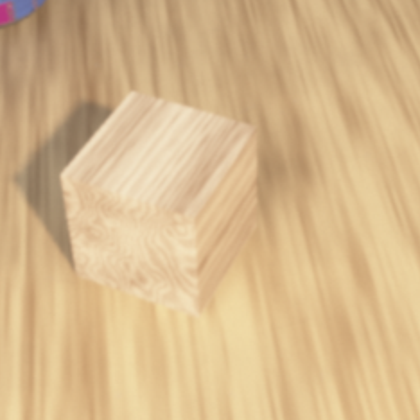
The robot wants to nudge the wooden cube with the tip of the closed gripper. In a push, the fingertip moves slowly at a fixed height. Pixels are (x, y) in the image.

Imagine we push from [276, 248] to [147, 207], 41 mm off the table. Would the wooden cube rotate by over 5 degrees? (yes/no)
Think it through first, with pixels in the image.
In the image, it goes mostly left.
The center of mass is at [165, 202]. Projected to the push's height, it's at [162, 169].
The push's line passes below the center of mass.
Pushing left, below the center of mass, turns it clockwise.
Answer: yes
